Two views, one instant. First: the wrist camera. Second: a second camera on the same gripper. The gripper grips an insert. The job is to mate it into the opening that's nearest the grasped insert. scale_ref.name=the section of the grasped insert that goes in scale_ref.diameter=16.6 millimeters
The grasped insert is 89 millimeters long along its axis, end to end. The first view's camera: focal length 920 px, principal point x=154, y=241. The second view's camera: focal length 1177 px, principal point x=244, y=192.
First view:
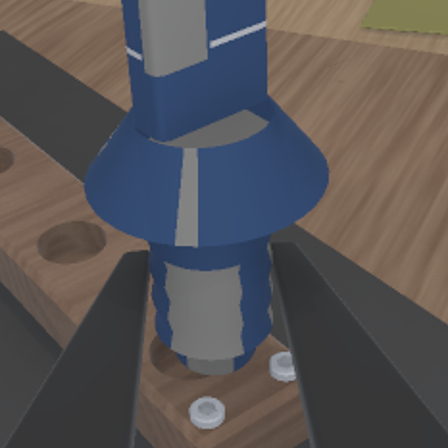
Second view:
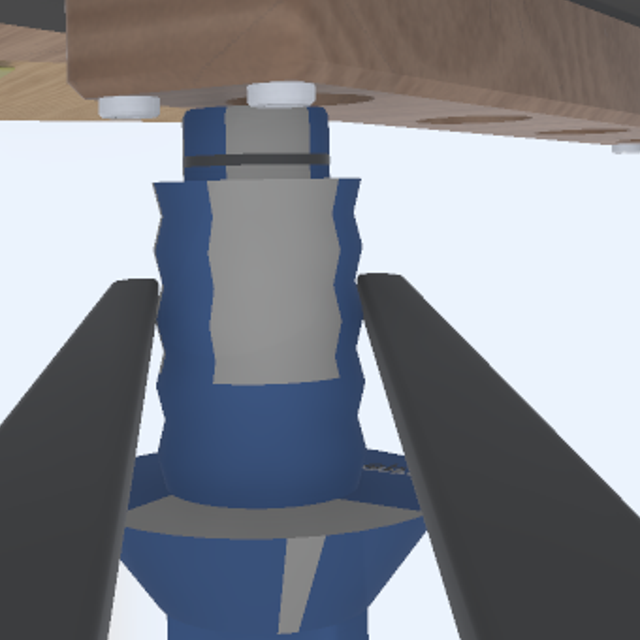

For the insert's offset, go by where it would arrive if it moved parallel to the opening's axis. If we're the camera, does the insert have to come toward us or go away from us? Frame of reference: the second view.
away from us

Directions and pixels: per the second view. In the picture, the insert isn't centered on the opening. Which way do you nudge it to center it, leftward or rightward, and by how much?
Rightward, 5.1 mm
